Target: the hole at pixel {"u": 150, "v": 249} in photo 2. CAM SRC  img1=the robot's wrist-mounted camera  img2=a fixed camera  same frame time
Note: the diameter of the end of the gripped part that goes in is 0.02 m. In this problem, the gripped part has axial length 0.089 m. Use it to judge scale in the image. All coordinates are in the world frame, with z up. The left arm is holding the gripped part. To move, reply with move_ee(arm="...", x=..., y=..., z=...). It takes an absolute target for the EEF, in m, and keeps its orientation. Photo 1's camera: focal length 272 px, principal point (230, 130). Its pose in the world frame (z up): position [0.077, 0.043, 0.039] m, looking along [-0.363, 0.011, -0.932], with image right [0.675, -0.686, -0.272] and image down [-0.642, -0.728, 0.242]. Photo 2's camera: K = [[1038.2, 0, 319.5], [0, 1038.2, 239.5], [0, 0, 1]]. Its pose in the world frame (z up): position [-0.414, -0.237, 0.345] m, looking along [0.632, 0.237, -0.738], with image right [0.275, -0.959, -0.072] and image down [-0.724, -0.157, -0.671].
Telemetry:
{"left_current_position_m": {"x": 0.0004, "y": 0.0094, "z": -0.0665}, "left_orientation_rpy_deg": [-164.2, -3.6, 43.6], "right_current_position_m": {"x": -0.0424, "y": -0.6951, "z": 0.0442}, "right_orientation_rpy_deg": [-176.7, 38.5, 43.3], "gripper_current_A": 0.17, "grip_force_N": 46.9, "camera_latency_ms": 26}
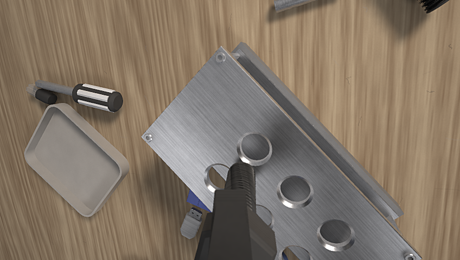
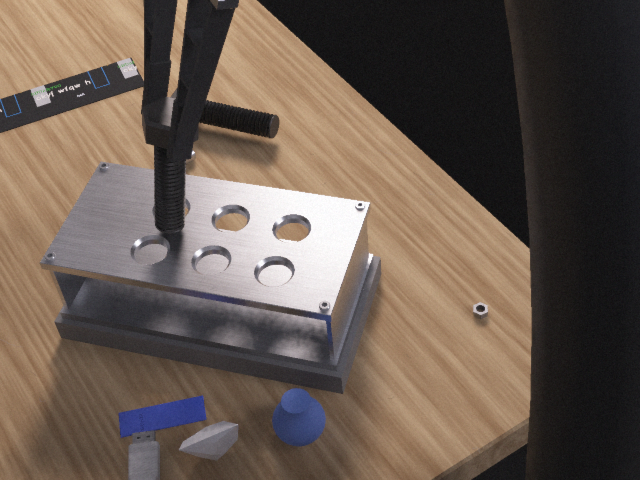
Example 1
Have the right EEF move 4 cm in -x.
move_ee(arm="right", x=-0.0824, y=-0.6951, z=0.0442)
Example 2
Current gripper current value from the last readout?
0.17 A
